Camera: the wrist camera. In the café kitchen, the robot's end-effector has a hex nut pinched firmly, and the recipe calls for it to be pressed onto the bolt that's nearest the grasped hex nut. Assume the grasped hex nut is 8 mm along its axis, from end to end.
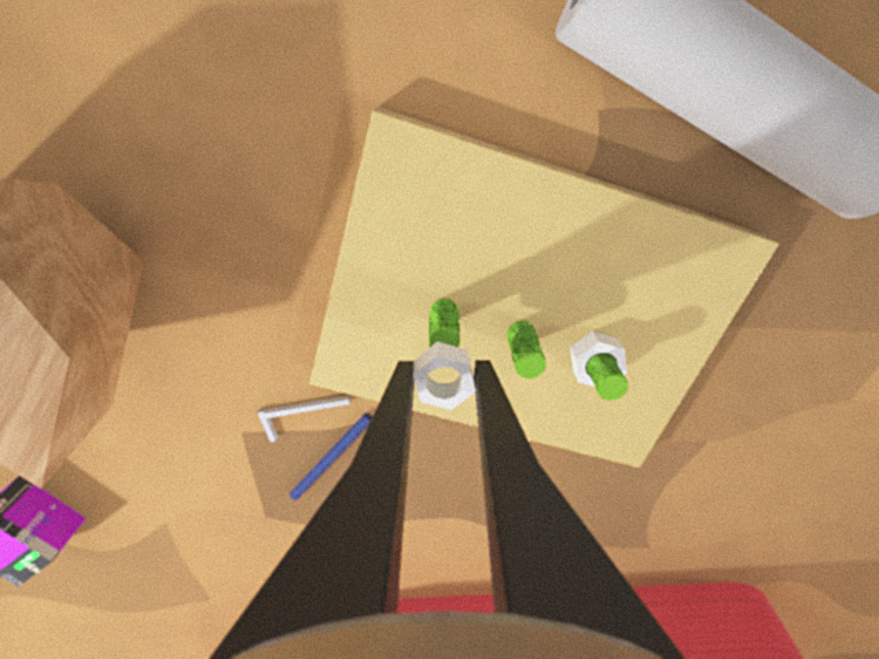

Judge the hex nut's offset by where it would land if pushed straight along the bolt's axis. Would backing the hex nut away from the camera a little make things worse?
Yes
